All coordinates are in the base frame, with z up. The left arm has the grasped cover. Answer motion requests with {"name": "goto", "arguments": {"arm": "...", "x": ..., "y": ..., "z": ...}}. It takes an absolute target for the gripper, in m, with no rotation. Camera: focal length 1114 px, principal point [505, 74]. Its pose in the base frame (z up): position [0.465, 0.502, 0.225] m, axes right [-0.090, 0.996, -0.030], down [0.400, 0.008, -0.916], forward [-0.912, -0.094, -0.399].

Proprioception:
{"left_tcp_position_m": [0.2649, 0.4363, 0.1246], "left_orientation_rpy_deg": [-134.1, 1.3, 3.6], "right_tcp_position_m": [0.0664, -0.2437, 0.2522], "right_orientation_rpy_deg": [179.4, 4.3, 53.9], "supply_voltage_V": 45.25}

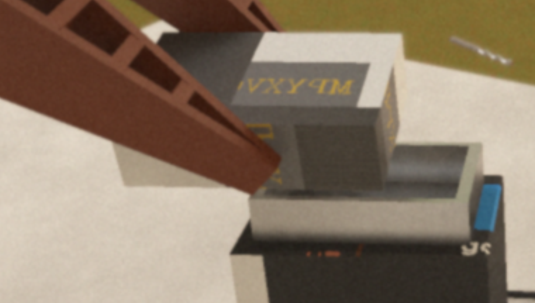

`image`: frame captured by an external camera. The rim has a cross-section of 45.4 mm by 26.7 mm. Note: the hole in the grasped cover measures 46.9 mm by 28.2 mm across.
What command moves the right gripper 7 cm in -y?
{"name": "goto", "arguments": {"arm": "right", "x": 0.0664, "y": -0.3137, "z": 0.2522}}
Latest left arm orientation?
[-134.1, 1.3, 3.6]
